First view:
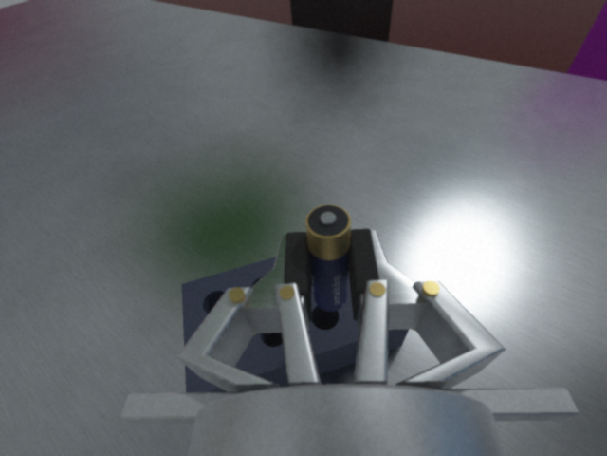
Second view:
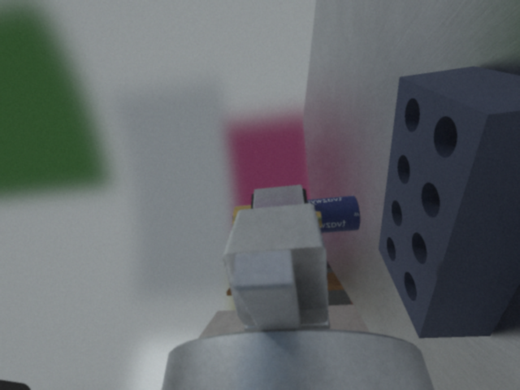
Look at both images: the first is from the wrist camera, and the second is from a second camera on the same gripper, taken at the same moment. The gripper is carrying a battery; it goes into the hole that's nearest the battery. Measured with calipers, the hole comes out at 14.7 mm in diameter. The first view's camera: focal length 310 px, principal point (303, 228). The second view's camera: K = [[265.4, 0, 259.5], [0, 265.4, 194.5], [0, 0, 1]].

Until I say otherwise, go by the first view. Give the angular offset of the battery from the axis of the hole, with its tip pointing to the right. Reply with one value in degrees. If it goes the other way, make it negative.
0
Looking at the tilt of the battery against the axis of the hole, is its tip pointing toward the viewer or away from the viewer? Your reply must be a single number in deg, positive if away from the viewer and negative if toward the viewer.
0
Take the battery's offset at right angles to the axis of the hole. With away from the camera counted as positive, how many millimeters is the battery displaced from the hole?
-5 mm
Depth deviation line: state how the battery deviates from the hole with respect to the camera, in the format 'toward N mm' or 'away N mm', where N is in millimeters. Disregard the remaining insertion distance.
toward 5 mm
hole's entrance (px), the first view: (325, 316)
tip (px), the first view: (330, 296)
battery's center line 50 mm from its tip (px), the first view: (328, 219)
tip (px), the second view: (356, 212)
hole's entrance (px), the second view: (430, 199)
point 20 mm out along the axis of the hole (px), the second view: (379, 204)
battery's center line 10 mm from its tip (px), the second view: (331, 214)
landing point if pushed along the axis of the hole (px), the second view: (438, 205)
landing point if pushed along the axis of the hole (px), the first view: (331, 325)
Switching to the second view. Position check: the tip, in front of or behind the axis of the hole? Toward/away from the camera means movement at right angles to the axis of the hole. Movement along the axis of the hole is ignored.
in front
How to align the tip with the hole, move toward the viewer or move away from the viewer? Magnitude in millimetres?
away, 6 mm
